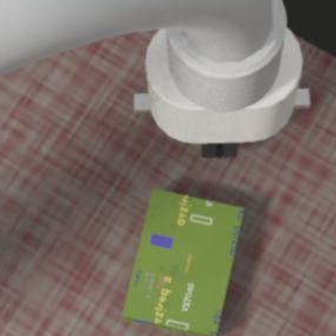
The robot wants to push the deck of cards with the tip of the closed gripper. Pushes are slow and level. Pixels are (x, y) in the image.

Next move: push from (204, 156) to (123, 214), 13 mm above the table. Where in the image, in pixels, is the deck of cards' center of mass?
(184, 264)

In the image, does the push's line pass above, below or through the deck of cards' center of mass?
Above it

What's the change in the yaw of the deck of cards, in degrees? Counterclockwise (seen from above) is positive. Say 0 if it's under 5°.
30
